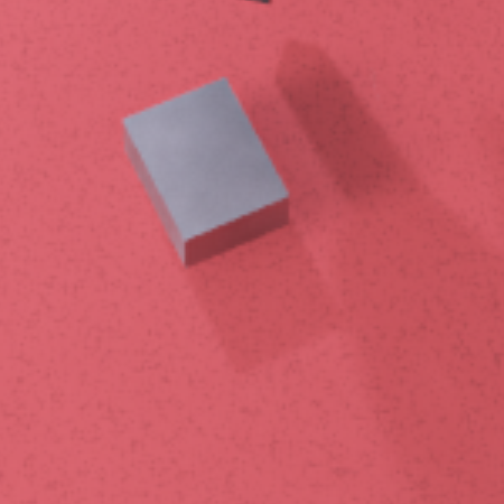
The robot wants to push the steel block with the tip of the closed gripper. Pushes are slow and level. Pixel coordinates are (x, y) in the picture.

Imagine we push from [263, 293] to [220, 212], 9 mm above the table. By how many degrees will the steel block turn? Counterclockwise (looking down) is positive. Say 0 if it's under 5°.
0
